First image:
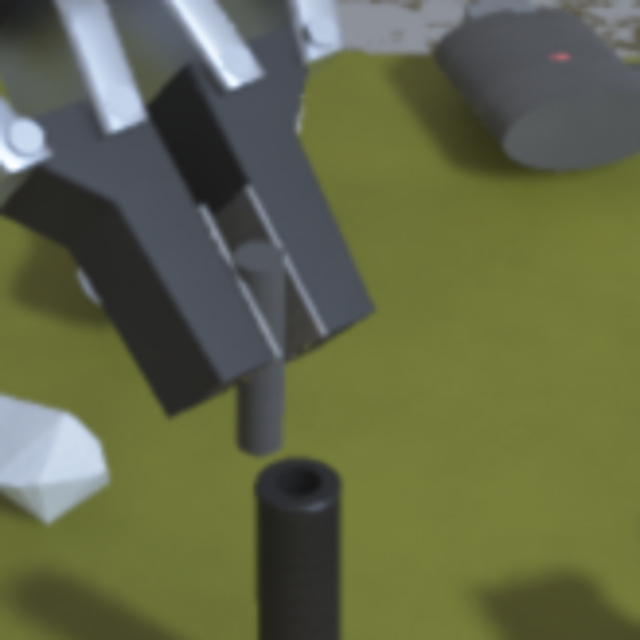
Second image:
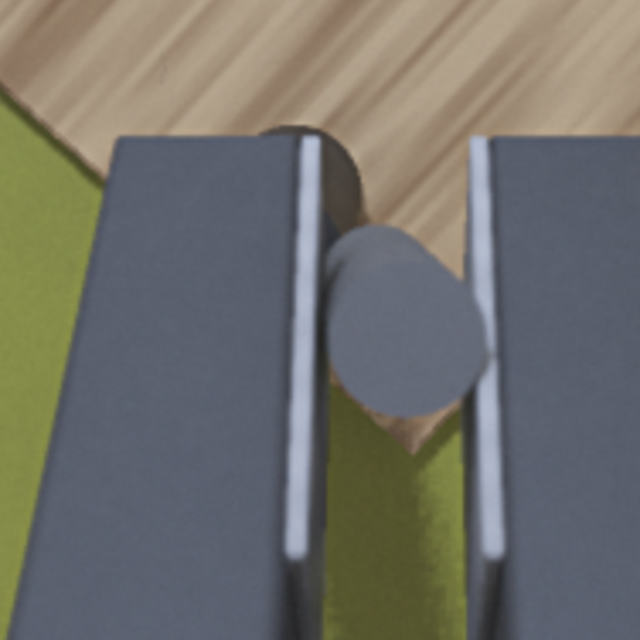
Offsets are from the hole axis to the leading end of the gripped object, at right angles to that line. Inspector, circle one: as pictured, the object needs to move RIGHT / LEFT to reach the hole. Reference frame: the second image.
Left
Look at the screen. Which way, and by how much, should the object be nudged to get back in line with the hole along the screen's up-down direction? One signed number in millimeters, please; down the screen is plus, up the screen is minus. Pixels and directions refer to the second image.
+2 mm
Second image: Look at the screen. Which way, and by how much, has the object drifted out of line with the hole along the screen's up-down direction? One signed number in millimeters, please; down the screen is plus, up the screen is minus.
-2 mm
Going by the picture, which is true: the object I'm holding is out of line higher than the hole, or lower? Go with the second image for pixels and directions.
higher
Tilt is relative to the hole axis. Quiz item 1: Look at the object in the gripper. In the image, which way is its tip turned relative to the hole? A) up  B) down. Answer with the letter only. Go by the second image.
B
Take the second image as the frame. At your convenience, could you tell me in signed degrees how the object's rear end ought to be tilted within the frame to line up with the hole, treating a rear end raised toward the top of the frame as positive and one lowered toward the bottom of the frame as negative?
-5°
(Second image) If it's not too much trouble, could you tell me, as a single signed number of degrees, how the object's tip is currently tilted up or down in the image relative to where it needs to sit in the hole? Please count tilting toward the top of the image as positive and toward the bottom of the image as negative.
-5°
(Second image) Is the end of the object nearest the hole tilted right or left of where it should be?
left
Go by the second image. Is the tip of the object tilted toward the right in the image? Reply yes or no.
no
